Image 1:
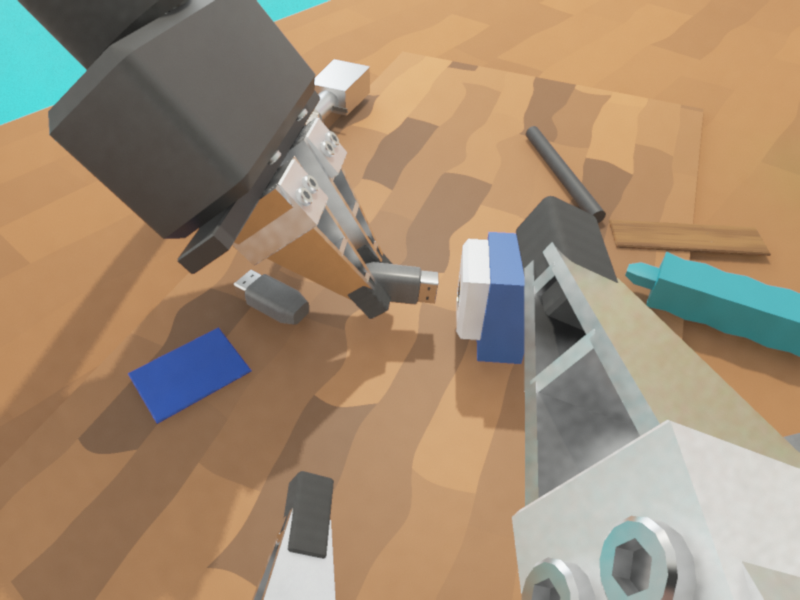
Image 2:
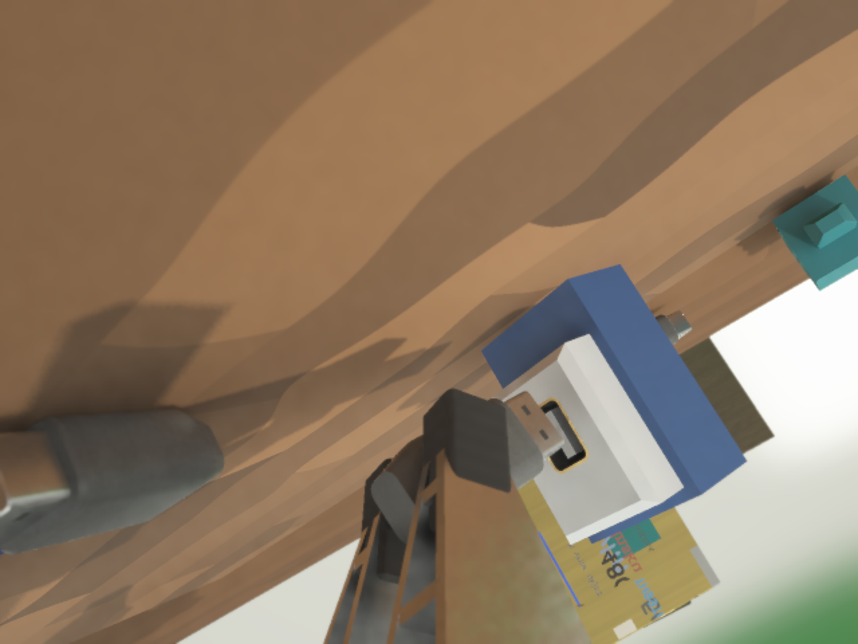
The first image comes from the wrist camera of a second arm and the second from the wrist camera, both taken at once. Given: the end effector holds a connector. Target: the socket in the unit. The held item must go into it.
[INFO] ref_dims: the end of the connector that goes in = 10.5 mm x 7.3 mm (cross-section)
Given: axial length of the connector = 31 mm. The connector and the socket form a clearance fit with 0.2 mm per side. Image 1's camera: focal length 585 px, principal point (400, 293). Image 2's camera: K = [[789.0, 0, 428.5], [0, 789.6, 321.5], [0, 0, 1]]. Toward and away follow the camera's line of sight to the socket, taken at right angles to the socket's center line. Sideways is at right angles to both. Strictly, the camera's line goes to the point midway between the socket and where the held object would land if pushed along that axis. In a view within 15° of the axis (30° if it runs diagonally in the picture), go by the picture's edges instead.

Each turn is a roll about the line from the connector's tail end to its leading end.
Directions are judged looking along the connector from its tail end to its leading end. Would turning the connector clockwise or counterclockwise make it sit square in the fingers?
Counterclockwise

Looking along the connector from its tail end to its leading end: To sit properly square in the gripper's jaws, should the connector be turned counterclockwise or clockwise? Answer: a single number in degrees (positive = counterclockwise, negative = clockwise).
2
